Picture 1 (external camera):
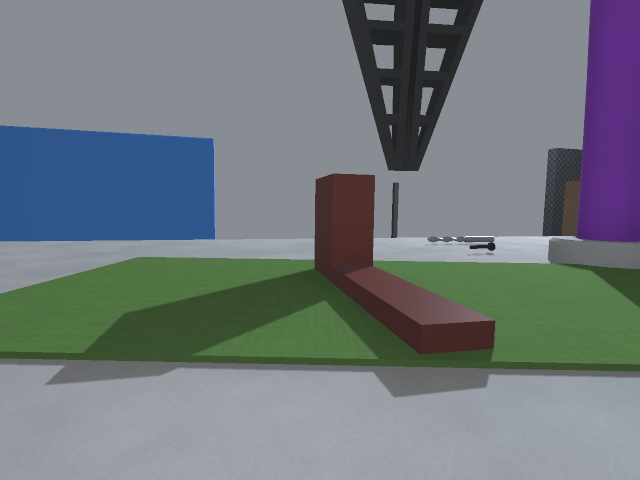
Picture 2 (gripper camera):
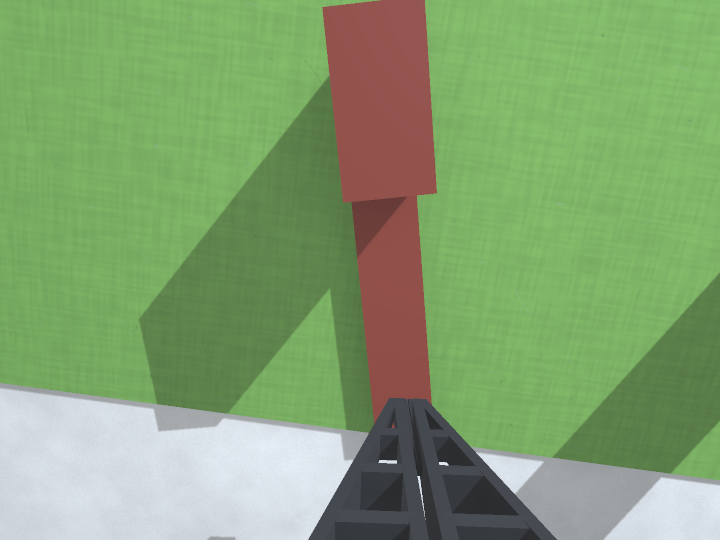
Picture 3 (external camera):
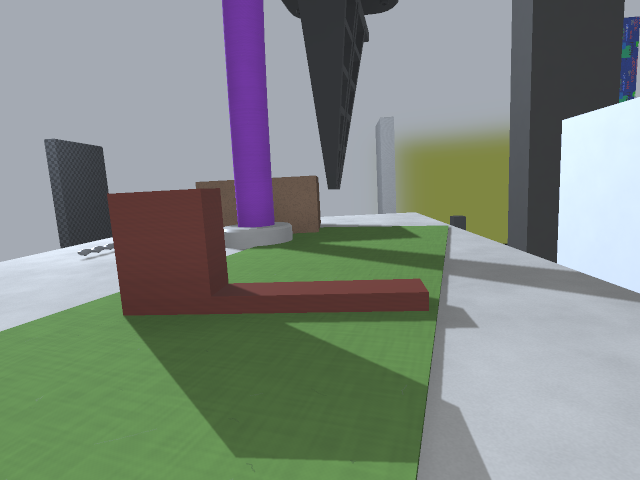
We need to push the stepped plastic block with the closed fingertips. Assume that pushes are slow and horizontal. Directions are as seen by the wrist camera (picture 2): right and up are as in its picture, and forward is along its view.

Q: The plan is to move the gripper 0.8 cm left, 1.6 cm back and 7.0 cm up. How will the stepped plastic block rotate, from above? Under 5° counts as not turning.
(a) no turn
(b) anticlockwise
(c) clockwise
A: a
